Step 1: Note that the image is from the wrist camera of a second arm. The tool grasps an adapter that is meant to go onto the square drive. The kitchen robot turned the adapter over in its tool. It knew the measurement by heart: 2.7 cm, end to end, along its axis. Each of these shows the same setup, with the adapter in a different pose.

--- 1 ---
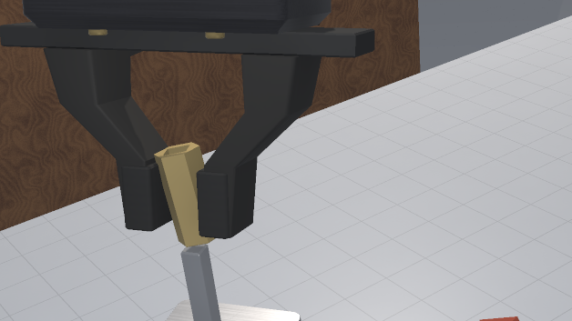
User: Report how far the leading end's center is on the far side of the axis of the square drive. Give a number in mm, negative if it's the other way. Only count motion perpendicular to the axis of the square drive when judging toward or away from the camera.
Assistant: -2
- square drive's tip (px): [194, 247]
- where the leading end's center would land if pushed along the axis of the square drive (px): [202, 249]
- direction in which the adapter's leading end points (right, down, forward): [0.20, 0.92, 0.35]

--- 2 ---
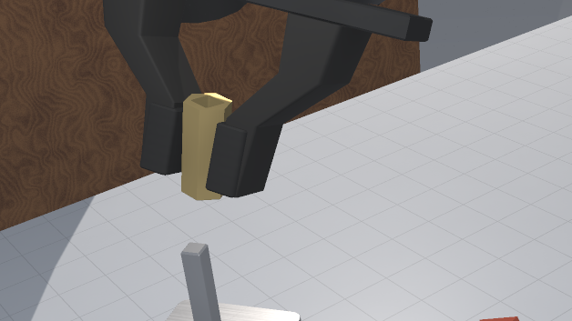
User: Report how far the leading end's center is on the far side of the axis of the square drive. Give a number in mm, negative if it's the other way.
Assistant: -2
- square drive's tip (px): [194, 247]
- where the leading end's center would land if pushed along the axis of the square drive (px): [214, 247]
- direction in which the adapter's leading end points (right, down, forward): [-0.10, 0.87, 0.49]

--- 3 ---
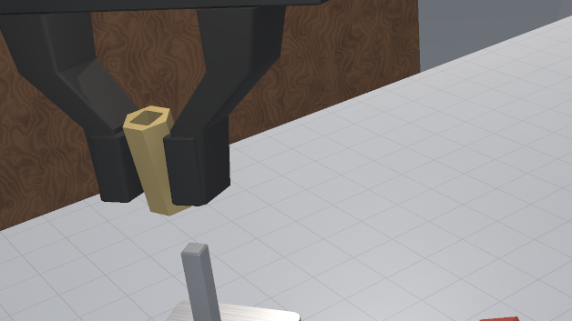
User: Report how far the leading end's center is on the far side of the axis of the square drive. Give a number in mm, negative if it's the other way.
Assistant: -7
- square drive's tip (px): [194, 247]
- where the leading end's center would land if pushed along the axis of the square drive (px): [184, 261]
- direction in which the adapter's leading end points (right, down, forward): [0.16, 0.80, 0.58]

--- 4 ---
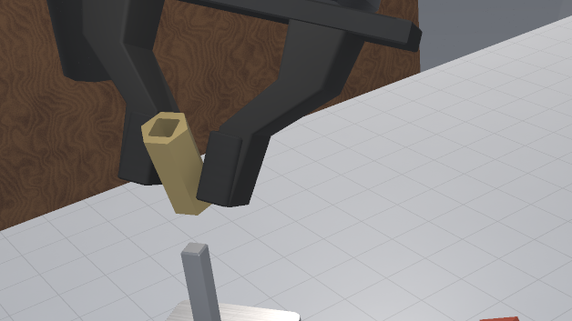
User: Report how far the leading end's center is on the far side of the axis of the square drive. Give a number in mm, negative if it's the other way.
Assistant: -8
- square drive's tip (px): [194, 247]
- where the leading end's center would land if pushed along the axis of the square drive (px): [205, 259]
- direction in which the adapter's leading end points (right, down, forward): [0.18, 0.66, 0.73]

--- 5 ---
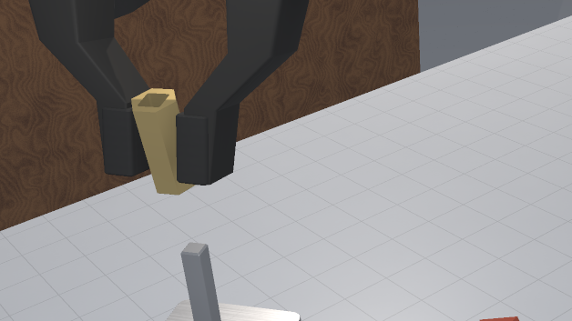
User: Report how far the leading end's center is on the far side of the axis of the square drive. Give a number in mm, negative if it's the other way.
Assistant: 1
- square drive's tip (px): [194, 247]
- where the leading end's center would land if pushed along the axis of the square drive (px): [188, 247]
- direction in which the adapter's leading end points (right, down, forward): [0.13, 0.78, 0.62]

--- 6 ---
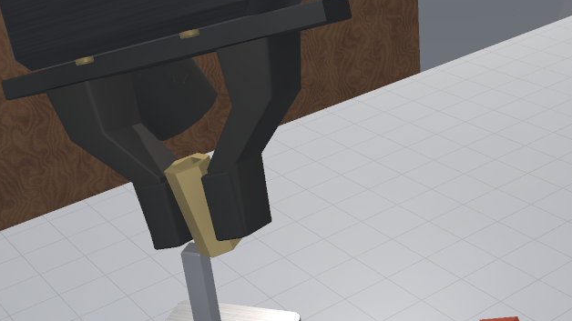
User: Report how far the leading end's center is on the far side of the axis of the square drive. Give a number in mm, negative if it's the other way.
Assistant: -5
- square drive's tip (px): [194, 247]
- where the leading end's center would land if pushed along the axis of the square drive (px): [222, 251]
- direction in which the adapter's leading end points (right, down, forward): [0.31, 0.86, 0.41]
